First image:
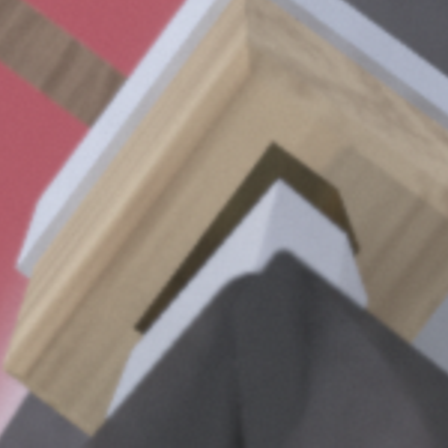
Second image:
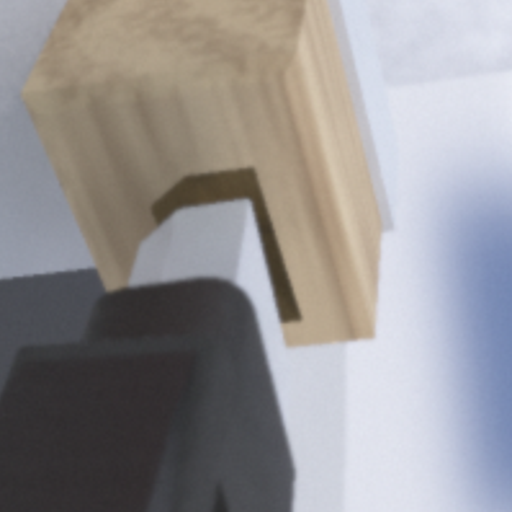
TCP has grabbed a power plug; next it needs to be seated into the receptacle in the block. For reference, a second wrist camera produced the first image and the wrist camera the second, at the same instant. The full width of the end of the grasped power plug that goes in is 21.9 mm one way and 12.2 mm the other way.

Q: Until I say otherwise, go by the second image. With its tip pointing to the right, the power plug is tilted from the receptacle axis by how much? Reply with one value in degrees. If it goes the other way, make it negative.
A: -1
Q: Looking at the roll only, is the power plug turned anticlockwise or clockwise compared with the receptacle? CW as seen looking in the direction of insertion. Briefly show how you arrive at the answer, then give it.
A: Across its tip, its midline runs from (159, 303) to (271, 287)
Matched to the receptacle, that would run from (159, 304) to (271, 286)
So it's rolled about 2° clockwise
So: Clockwise
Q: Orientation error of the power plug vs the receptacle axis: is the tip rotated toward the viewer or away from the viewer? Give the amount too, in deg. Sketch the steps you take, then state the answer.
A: If it were straight, the power plug would be seen about 44° from end-on
It's seen about 34° from end-on
Its rear end leans 44 - 34 = 10° toward the viewer, so its tip points away from the viewer
So: 10° away
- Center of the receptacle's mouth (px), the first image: (256, 274)
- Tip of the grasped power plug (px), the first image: (258, 310)
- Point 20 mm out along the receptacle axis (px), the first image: (260, 394)
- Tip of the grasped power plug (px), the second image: (215, 295)
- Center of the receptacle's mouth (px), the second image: (224, 254)
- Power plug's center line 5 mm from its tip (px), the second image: (209, 322)
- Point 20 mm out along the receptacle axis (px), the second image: (195, 390)
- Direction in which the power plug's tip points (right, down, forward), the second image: [0.03, -0.48, 0.88]
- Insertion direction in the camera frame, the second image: [0.08, -0.61, 0.79]
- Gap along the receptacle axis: 6.6 mm
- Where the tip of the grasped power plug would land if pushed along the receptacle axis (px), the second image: (224, 254)
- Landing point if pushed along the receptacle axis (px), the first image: (257, 275)
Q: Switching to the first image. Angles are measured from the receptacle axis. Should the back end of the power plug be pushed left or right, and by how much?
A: Right, 9°
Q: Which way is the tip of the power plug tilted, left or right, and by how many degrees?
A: Right, 9 degrees
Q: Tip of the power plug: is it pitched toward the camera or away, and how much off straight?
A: Toward, 4°
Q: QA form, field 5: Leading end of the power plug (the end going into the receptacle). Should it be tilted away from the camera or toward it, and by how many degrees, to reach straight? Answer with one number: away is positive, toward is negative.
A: 4°
